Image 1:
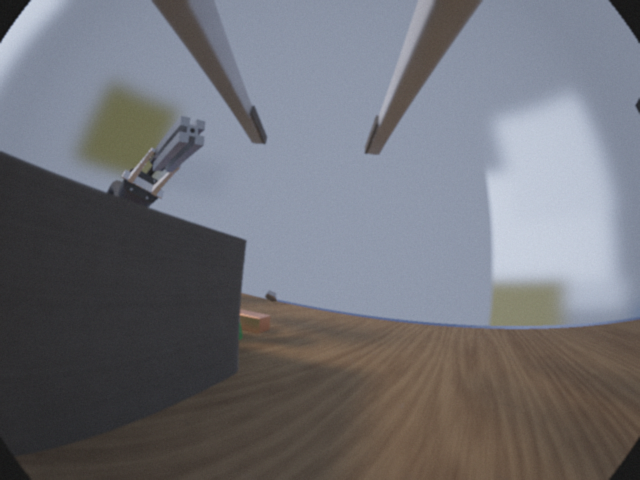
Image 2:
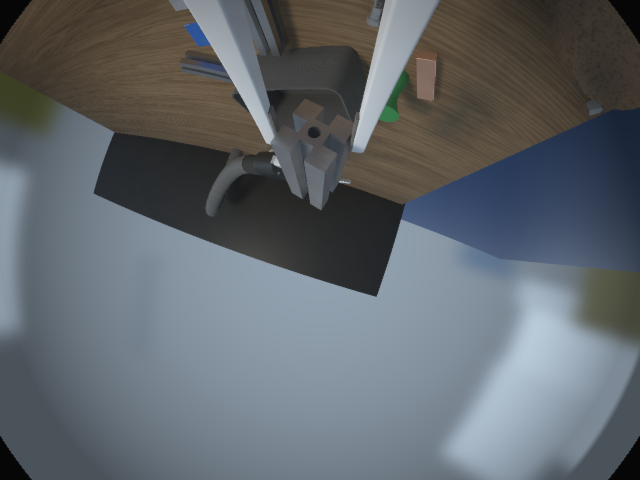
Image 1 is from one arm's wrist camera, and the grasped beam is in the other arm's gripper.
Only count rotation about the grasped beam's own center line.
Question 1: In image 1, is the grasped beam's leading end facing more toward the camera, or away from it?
Toward
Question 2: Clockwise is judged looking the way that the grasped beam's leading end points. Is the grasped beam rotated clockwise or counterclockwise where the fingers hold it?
Clockwise
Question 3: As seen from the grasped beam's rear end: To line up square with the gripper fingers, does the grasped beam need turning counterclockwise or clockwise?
Counterclockwise
